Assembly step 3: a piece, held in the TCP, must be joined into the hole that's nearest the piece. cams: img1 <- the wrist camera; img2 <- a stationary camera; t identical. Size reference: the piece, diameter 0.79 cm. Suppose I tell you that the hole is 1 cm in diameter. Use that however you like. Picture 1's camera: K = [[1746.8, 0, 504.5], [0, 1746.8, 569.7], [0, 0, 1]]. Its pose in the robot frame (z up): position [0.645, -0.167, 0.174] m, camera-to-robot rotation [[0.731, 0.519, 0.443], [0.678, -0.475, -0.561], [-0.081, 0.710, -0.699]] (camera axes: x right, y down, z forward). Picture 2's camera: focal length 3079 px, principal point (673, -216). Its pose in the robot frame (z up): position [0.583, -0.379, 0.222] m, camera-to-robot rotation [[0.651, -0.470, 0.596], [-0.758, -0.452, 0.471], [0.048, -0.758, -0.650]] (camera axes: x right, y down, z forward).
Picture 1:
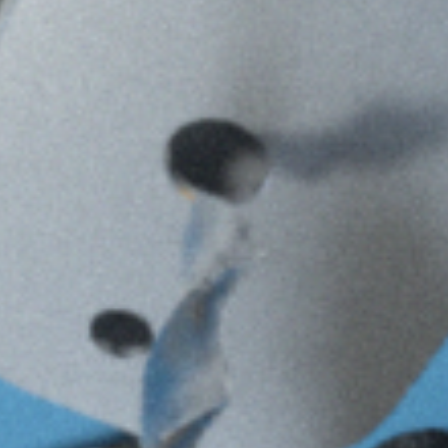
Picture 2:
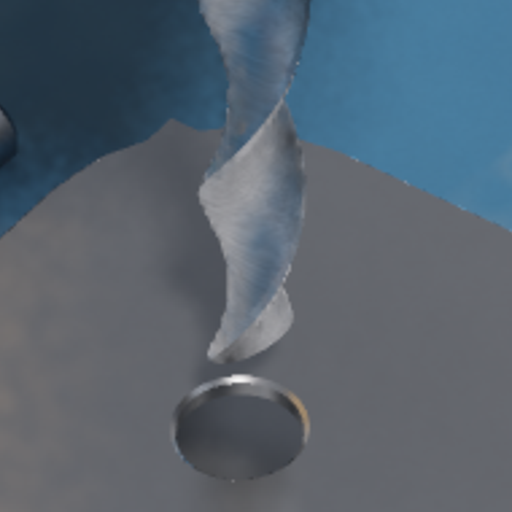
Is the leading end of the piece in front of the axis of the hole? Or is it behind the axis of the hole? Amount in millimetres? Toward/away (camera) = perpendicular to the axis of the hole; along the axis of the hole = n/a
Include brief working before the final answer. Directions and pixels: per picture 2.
Picture 2: leading end at (251, 335), hole at (239, 427)
Picture 1: leading end at (228, 221), hole at (217, 164)
Let g be the gap along the axis, d the offset away from picture 2's camera, and s the offset to the right in picture 2
s ≈ 0.7 mm
In picture 2 it looks 6.9 mm out along the axis: 0.67 g + 0.74 d = 6.9
In picture 1 it looks 1.9 mm across the axis (right is positive): 0.95 d + 0.31 s = 1.9
Solving: g = 8.3 mm, d = 1.8 mm
Answer: Behind, 1.8 mm

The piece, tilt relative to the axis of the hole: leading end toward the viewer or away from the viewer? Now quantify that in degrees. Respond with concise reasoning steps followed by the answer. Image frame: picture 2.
Leading end at (251, 335)
30 mm back along its center line: (253, 50)
If it were straight, that would be at (257, 36)
The difference has a component of 13.6 px toward the viewer
At about 9.25 px/mm, that's 13.6 / 9.25 = 1.5 mm
Its tail end leans asin(1.5 / 30) = 3° that way, so its leading end points away from the viewer
Answer: Away, 3 degrees
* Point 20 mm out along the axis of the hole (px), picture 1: (194, 295)
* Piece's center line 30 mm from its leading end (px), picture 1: (174, 437)
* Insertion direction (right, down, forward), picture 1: [0.00, -0.75, 0.66]
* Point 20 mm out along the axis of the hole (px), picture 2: (243, 240)
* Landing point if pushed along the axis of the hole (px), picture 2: (249, 410)
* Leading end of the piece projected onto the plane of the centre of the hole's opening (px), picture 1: (236, 169)
